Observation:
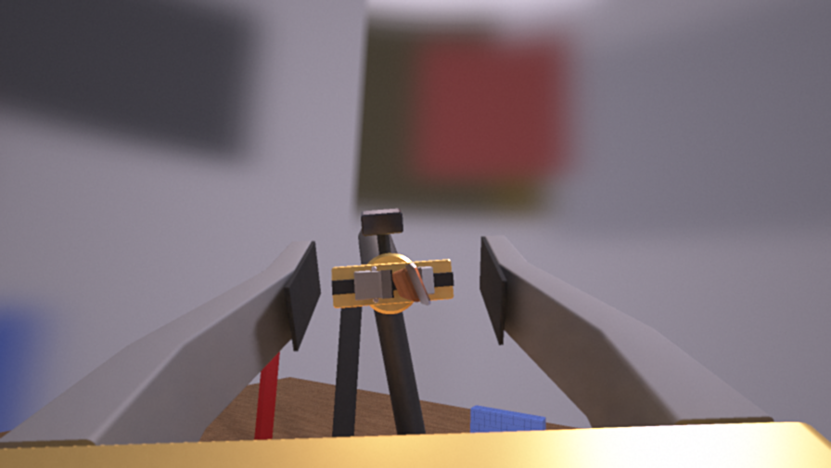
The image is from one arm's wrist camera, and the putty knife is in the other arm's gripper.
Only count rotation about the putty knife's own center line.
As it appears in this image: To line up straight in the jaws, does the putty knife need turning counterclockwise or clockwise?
Clockwise
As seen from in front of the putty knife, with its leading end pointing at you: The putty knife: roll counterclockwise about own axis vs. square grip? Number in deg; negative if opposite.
19
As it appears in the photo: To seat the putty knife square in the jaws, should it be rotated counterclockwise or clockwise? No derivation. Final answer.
Clockwise
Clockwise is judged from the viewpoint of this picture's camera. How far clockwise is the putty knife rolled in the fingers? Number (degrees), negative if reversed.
-19
